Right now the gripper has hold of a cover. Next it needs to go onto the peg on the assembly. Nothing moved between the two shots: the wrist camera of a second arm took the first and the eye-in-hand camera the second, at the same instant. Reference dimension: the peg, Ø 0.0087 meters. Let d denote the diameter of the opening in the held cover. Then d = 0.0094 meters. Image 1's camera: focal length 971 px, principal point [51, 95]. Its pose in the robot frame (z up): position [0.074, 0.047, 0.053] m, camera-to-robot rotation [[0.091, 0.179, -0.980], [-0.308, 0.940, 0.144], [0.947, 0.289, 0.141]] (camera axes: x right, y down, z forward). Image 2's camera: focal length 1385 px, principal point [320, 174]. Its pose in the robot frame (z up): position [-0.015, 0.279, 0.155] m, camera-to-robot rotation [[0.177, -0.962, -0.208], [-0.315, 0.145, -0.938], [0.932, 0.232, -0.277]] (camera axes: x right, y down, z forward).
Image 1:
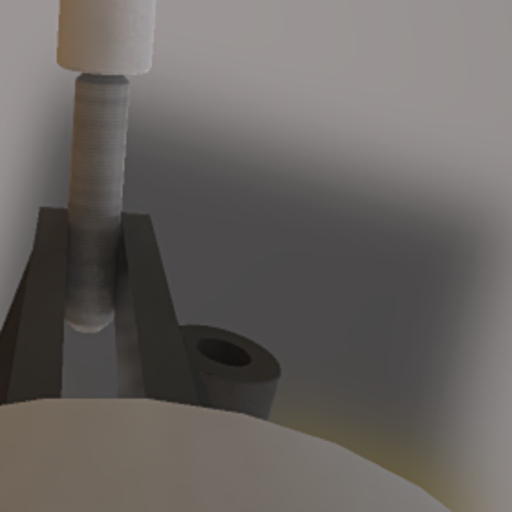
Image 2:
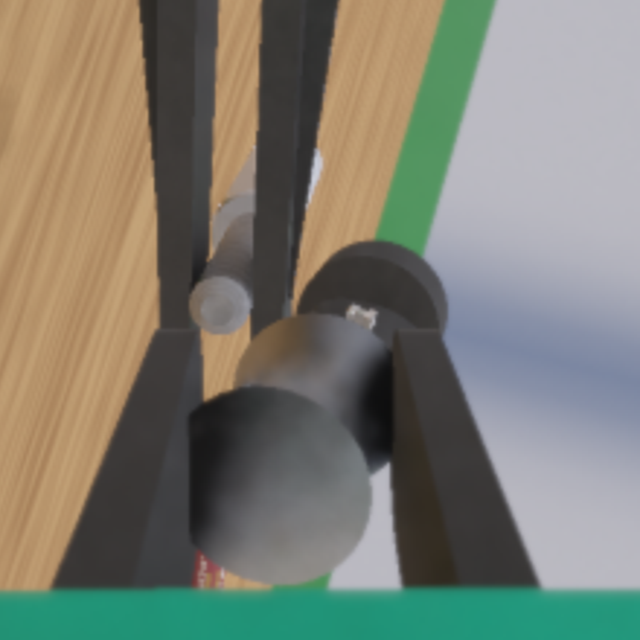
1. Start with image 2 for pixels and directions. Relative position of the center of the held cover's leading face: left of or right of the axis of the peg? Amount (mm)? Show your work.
Leading end at [378, 307], peg at [217, 310]
Gap along the axis ≈ 1.7 mm
Pushed straight on, it lands at [378, 304]
Its miss has a component of 153.8 px right
Scale that way ≈ 7.17 px/mm
Offset = 153.8 / 7.17 = 21.5 mm
Final answer: 21.5 mm right
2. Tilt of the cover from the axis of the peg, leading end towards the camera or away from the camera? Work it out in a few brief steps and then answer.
If it were straight, the cover would be seen about 17° from end-on
It's seen about 20° from end-on
Its tail end leans 20 - 17 = 3° away from the camera, so its leading end points towards the camera
Final answer: Towards
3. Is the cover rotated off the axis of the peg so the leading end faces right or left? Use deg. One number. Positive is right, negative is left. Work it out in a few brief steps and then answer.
Leading end at [378, 307]
50 mm back along its center line: [289, 451]
If it were straight, that would be at [367, 451]
The difference has a component of 74.3 px left
At about 9.73 px/mm, that's 74.3 / 9.73 = 7.6 mm
Its tail end leans asin(7.6 / 50) = 9° that way, so its leading end points right
Final answer: 9
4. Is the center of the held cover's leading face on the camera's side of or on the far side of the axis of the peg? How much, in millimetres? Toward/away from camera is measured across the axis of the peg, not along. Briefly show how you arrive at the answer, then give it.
Image 2: leading end at [378, 307], peg at [217, 310]
Image 1: leading end at [223, 351], peg at [86, 327]
Let g be the gap along the axis, d the offset away from image 2's camera, and s the offset to the right in image 2
s ≈ 21.4 mm
In image 2 it looks -9.5 mm out along the axis: 0.32 g + 0.93 d - 0.16 s = -9.5
In image 1 it looks 2.3 mm out along the axis: 0.92 g - 0.39 d - 0.09 s = 2.3
Solving: g = 1.6 mm, d = -7.1 mm
Final answer: 7.1 mm to the camera's side
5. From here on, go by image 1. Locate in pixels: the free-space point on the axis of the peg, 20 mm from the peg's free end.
[79, 437]
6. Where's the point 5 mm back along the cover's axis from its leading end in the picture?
[215, 379]
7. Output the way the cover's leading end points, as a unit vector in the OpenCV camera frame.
[0.21, -0.96, -0.20]
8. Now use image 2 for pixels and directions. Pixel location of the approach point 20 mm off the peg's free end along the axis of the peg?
[195, 357]
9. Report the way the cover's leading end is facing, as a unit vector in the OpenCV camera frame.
[0.22, -0.21, 0.95]
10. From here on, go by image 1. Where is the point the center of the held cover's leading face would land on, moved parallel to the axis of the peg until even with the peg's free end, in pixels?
[224, 342]
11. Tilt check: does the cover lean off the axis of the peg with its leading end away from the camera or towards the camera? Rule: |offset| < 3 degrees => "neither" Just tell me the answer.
neither
